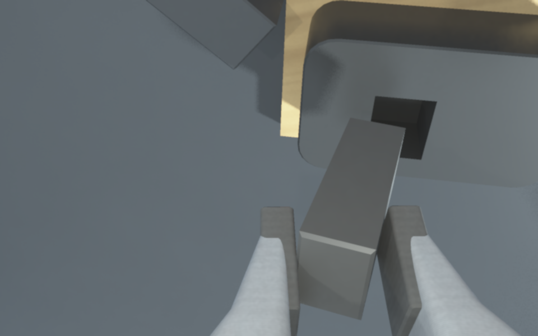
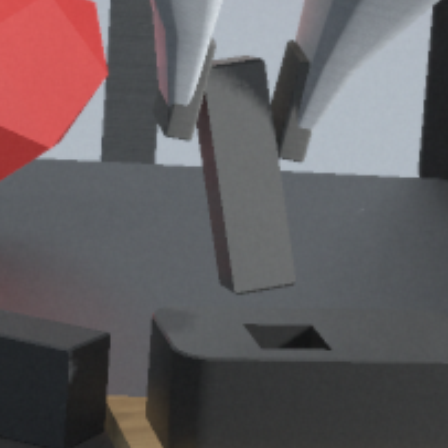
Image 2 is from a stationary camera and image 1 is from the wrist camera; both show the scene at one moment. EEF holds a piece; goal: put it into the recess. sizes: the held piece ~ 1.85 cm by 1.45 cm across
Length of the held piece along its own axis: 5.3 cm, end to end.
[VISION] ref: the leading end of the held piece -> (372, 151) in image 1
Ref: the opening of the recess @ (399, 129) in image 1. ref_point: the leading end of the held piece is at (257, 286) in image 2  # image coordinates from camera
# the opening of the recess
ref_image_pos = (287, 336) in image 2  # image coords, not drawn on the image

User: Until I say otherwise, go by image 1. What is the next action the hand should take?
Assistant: Tilt the piece's tail end 9° to the right and 11° away from the viewer, pivoting on its leading end. Shift the piece 8 mm to the right and 2 mm away from the viewer. Then guide it straight in.
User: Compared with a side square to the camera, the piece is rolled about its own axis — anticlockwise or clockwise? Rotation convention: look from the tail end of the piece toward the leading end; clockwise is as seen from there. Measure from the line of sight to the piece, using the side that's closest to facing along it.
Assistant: anticlockwise
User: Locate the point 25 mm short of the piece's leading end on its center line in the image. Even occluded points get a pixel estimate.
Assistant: (355, 201)
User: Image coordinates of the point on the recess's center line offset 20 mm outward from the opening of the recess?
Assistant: (403, 174)
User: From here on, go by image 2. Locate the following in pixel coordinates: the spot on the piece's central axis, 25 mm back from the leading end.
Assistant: (242, 179)
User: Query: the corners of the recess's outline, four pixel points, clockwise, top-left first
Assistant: (242, 324), (311, 325), (332, 349), (261, 349)
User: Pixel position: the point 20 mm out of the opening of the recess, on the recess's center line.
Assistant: (293, 253)
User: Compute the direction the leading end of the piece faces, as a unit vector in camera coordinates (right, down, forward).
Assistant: [0.14, 0.98, 0.16]
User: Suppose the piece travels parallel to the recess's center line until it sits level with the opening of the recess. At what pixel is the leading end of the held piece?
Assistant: (254, 336)
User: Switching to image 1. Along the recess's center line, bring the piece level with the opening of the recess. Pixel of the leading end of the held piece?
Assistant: (371, 126)
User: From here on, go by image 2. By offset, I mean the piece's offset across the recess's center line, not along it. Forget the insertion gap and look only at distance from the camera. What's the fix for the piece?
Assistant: Move it away from the camera.
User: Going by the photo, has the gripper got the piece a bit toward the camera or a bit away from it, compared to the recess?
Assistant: A bit toward the camera, 2 mm.
